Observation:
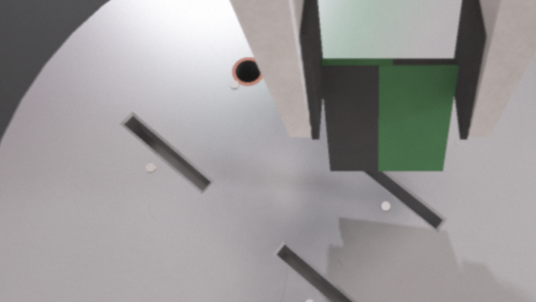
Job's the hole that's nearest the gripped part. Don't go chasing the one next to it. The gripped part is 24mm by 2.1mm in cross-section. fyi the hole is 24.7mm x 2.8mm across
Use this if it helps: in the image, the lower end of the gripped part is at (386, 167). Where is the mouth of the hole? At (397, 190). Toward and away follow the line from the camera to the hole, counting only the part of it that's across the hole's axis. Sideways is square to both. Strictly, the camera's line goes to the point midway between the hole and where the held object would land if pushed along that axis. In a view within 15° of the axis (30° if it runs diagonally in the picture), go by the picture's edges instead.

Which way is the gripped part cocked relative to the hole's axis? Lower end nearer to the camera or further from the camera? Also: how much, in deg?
nearer, 13 degrees
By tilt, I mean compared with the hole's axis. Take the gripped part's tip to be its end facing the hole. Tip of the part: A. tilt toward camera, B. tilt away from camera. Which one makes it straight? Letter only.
B
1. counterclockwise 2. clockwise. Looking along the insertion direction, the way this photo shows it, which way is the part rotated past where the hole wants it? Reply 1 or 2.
1
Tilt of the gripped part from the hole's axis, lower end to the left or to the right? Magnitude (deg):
right, 15 degrees
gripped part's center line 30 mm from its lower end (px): (389, 69)
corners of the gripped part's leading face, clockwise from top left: (330, 163), (442, 163), (442, 172), (330, 172)
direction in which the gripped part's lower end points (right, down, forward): [0.00, 0.68, 0.73]
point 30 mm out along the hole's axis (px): (423, 151)
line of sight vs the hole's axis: 17 degrees
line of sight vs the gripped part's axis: 35 degrees
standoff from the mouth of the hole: 12.7 mm
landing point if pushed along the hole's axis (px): (378, 182)
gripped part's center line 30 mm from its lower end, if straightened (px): (411, 118)
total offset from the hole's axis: 4.8 mm
